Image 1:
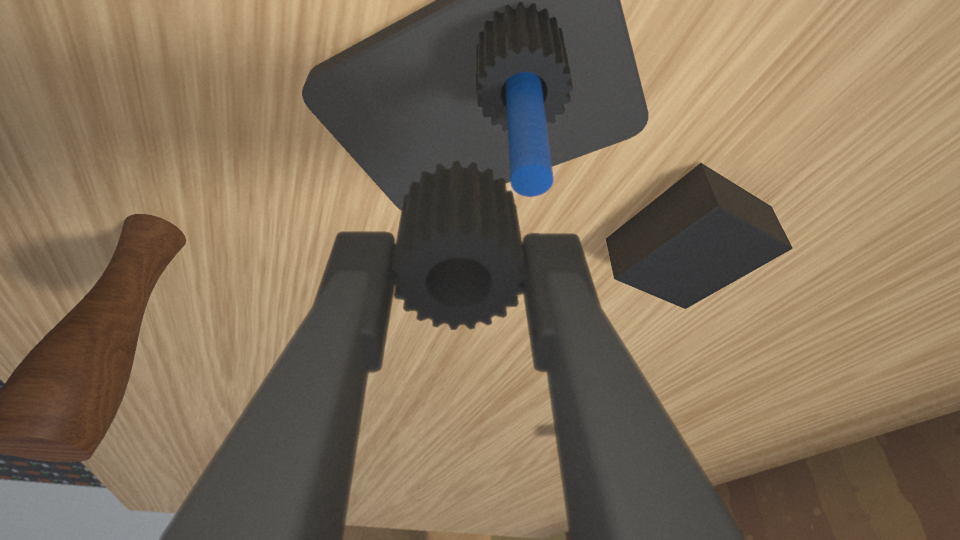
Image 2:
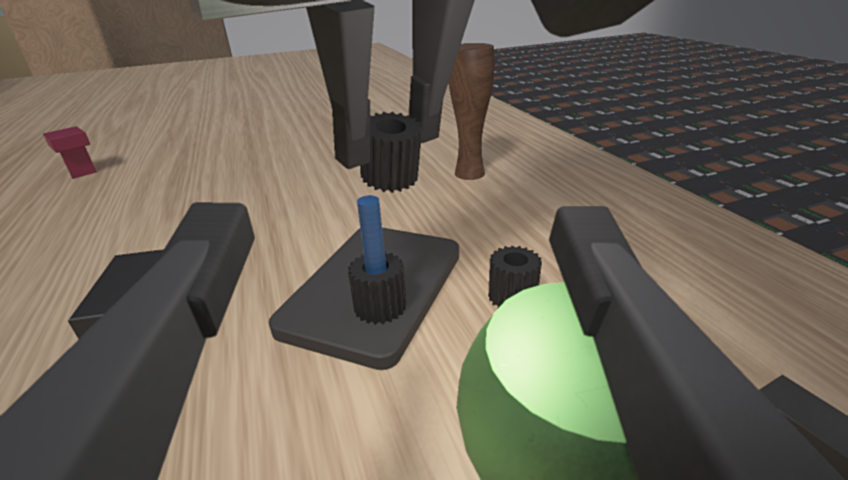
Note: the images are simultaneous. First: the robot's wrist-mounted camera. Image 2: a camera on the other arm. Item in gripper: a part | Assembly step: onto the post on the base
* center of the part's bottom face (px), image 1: (459, 212)
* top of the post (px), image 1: (531, 181)
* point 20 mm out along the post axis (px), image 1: (538, 253)
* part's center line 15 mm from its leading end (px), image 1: (459, 254)
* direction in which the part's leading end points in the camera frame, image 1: [-0.03, -0.65, 0.76]
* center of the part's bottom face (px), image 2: (389, 175)
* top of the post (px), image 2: (367, 200)
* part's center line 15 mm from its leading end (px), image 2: (390, 144)
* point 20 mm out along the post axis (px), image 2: (362, 153)
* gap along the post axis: 4 mm
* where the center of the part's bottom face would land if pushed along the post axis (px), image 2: (390, 184)
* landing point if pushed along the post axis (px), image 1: (460, 198)
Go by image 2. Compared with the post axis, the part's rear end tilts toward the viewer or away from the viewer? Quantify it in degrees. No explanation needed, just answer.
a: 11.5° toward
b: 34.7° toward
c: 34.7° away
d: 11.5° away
a
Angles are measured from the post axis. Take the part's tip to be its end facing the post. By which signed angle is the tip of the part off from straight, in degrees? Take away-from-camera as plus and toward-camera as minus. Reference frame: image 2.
+11.5°
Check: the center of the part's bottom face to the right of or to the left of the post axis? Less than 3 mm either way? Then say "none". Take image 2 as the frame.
right
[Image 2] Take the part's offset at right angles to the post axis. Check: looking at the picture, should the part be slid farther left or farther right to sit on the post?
Farther left
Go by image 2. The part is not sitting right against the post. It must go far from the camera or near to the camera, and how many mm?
Near to the camera, by 13 mm.
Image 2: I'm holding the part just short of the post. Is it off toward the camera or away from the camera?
It's off away from the camera.
